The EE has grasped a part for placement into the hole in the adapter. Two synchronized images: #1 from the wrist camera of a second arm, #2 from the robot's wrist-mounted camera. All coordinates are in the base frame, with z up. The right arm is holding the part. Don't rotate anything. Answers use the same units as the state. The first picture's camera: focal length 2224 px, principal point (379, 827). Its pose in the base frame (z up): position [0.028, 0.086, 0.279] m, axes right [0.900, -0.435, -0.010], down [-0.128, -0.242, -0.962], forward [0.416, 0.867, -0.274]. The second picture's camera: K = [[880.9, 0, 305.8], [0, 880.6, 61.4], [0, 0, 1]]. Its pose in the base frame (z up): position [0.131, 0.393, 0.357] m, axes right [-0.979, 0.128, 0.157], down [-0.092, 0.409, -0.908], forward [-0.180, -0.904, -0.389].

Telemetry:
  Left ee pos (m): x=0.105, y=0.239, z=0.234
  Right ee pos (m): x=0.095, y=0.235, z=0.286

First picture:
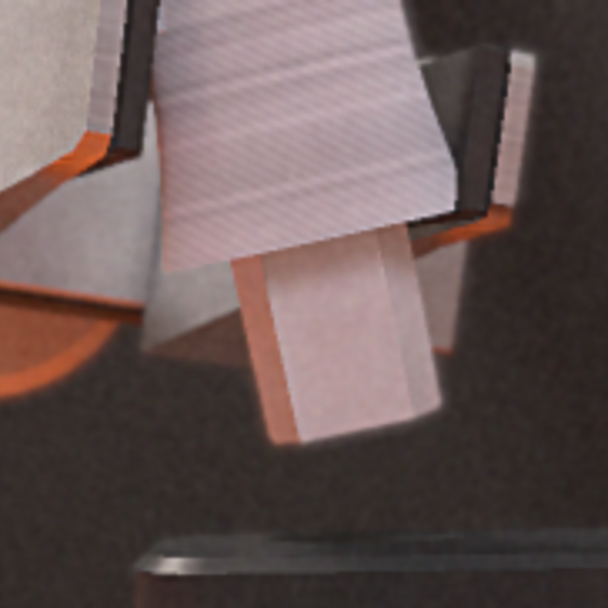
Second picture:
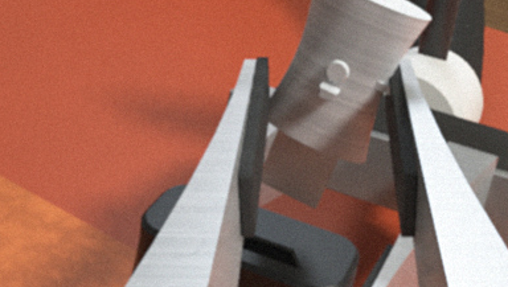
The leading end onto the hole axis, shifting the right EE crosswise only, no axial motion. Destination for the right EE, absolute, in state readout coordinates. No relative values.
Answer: x=0.099, y=0.242, z=0.286
